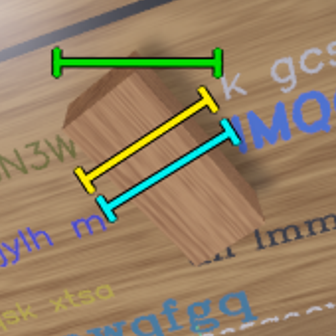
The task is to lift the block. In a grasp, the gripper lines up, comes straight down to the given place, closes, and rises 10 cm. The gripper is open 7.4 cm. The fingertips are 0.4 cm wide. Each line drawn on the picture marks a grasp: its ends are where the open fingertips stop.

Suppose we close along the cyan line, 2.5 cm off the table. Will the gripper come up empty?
No
